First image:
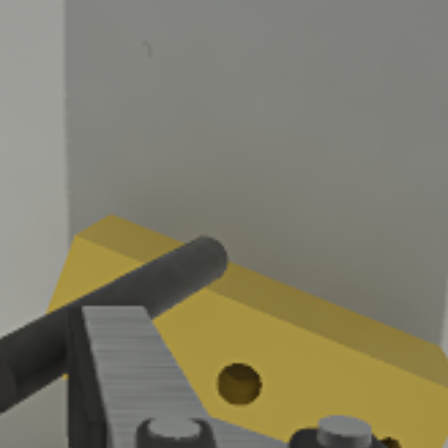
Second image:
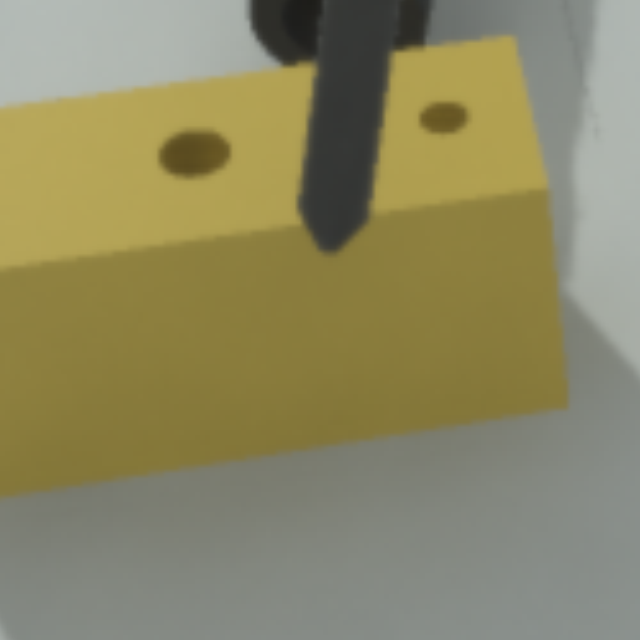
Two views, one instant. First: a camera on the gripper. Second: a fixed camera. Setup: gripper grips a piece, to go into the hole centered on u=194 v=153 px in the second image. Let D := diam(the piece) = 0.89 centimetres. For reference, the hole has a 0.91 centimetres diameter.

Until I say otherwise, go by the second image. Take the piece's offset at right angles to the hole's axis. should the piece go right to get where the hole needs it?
no
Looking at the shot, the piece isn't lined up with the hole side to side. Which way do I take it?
Left
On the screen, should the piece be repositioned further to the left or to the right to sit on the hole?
It should be repositioned further to the left.
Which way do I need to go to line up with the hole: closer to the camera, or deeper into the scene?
Deeper into the scene.
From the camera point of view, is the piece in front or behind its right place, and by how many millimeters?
In front, 23.8 mm
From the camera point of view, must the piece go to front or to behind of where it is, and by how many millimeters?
To behind, 23.8 mm
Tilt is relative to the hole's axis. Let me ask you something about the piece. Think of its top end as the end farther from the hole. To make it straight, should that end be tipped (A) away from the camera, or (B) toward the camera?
B
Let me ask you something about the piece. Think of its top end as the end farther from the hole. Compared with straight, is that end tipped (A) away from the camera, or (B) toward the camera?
A
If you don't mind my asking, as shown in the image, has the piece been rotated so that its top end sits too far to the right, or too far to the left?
Its top end sits 14° too far to the right.
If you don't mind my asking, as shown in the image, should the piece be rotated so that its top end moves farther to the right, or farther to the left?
Its top end should move 14° farther to the left.
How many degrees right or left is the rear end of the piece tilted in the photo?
14° right.
